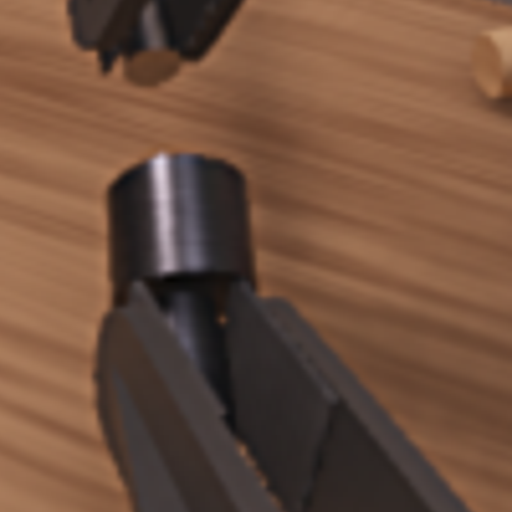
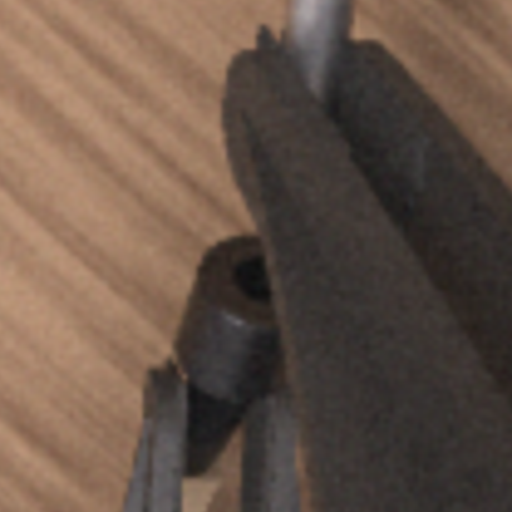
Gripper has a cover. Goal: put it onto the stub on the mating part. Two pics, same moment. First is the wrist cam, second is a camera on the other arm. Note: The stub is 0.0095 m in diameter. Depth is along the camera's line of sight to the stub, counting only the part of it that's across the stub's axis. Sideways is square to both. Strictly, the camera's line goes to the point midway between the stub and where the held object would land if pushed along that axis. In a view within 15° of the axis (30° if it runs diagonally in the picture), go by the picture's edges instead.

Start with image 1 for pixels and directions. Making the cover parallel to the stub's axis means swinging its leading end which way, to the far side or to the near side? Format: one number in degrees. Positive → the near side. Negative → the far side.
-3

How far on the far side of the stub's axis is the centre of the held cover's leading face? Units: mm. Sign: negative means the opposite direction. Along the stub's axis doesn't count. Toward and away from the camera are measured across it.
1.5

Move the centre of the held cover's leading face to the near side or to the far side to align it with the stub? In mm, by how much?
1.5 mm to the near side

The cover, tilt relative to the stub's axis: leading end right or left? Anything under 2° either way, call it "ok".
Right
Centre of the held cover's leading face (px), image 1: (176, 189)
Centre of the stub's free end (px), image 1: (152, 68)
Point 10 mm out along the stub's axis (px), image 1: (165, 120)
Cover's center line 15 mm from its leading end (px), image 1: (183, 284)
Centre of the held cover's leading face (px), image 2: (264, 279)
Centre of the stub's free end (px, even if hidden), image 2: (289, 176)
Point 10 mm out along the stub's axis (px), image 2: (278, 230)
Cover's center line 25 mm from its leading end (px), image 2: (223, 378)
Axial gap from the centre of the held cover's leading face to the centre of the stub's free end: 21.1 mm
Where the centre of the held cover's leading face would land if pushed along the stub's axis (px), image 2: (288, 169)
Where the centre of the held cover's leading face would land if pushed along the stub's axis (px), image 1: (150, 75)

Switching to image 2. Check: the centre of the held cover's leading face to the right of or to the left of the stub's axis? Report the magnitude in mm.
0.4 mm left

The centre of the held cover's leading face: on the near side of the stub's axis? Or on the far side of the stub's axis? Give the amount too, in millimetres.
1.6 mm to the far side
